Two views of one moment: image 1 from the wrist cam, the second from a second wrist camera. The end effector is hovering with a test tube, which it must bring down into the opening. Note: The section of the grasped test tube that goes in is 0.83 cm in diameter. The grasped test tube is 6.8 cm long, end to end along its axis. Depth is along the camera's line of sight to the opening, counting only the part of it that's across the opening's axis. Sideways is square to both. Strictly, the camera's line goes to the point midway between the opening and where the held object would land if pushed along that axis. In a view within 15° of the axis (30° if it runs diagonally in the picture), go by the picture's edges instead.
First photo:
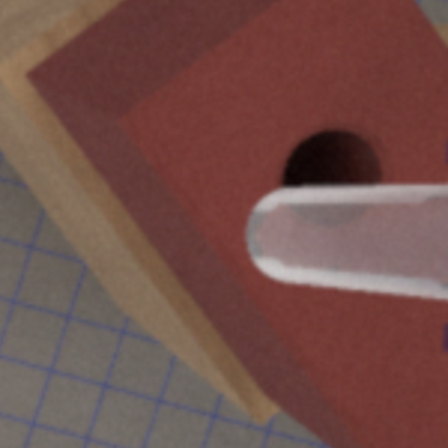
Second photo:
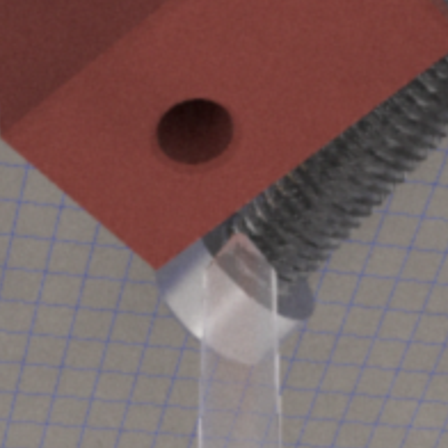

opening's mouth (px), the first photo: (335, 179)
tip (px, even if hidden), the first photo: (266, 233)
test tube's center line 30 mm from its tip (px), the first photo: (392, 239)
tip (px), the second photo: (239, 240)
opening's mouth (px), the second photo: (196, 135)
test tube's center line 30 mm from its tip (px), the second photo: (239, 414)
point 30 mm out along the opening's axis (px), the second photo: (235, 294)
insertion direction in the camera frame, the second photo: [-0.16, -0.60, 0.78]
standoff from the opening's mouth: 9.2 mm
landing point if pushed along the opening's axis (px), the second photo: (228, 195)
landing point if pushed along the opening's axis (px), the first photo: (236, 217)

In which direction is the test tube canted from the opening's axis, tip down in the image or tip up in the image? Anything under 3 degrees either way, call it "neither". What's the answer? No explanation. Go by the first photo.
down

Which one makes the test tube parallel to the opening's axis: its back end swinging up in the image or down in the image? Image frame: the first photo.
down

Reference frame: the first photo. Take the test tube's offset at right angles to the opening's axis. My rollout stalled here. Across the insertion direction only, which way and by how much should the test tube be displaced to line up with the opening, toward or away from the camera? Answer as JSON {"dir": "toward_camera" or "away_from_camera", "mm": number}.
{"dir": "away_from_camera", "mm": 6.7}

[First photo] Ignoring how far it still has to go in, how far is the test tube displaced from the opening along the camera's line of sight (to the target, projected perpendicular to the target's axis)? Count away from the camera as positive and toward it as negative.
-6.7 mm

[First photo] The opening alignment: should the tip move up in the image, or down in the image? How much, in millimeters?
up, 7.2 mm

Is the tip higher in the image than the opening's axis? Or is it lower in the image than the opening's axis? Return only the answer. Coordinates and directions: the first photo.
lower

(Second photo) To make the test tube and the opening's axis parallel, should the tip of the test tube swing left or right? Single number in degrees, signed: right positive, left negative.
-9

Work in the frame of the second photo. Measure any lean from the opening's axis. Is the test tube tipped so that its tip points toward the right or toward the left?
Its tip points toward the right.
